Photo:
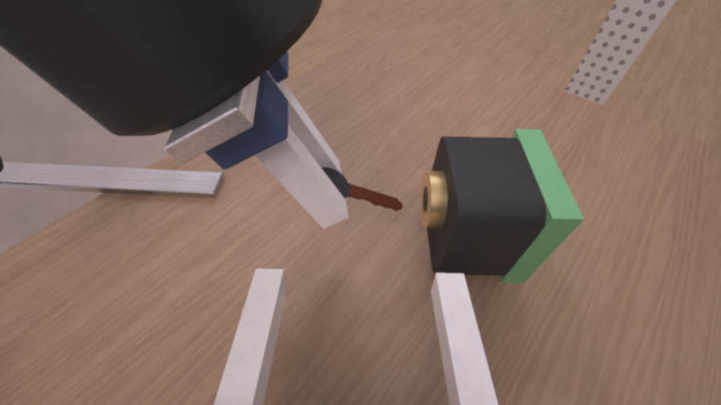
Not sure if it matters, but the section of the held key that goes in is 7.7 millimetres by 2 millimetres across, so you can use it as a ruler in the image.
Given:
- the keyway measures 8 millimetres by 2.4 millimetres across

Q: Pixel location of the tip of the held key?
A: (401, 206)
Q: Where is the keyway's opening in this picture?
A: (425, 199)
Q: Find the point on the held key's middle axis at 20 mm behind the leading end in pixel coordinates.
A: (367, 196)
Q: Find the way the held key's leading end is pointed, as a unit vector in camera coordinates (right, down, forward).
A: [0.88, 0.26, 0.41]
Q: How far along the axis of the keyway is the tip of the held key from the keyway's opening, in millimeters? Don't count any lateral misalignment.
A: 12.2 mm
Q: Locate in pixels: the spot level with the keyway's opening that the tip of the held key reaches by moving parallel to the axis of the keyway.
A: (425, 207)
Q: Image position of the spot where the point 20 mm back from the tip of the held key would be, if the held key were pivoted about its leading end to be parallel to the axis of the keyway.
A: (362, 206)
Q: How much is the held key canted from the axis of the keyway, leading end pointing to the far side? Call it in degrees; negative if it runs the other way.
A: +25
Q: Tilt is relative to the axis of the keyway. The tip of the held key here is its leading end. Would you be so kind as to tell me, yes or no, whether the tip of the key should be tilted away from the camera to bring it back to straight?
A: No
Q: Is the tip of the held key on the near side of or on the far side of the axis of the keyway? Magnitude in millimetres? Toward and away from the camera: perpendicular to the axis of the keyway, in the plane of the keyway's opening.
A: Unclear from this view: somewhere between 3.0 mm to the near side and 8.0 mm to the far side. I'd look again from closer, or from another side.
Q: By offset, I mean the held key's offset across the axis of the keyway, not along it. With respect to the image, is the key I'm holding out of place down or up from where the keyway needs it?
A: down
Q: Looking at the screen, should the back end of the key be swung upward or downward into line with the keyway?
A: downward
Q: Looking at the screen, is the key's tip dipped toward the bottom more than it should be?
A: Yes
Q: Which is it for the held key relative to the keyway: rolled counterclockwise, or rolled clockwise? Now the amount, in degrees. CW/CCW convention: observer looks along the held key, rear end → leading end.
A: Can't tell exactly from this view: somewhere between 13° clockwise and 19° counterclockwise. A closer look or another angle would help.
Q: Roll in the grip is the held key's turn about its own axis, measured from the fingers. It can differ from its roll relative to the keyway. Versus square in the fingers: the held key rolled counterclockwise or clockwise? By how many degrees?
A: Can't tell exactly from this view: probably between 28° clockwise and 3° counterclockwise. I'd look again from closer, or from another side.
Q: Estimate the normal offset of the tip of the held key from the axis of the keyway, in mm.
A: 4.2
